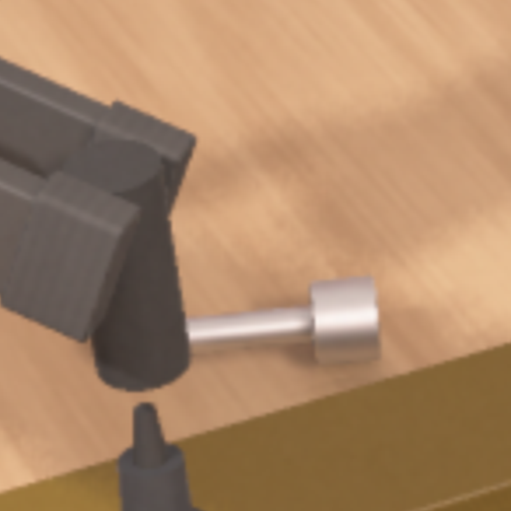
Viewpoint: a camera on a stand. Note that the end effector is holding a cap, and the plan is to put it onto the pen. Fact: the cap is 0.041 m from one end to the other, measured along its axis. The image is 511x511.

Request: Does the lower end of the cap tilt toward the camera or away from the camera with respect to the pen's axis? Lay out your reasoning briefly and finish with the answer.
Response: Lower end at (144, 364)
30 mm back along its center line: (120, 220)
If it were straight, that would be at (126, 213)
The difference has a component of 6.2 px toward the camera
At about 2.87 px/mm, that's 6.2 / 2.87 = 2.2 mm
Its rear end leans asin(2.2 / 30) = 4° that way, so its lower end points away from the camera
Final answer: Away
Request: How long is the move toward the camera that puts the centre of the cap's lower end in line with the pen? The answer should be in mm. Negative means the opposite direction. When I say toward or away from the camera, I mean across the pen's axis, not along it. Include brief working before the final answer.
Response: Lower end at (144, 364), pen at (144, 408)
Gap along the axis ≈ 9.2 mm
Pushed straight on, it lands at (149, 409)
Its miss has a component of 1.1 px toward the camera
Scale that way ≈ 3.03 px/mm
Offset = 1.1 / 3.03 = 0.4 mm
Final answer: -0.4
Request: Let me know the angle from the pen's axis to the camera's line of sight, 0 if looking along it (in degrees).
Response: 58
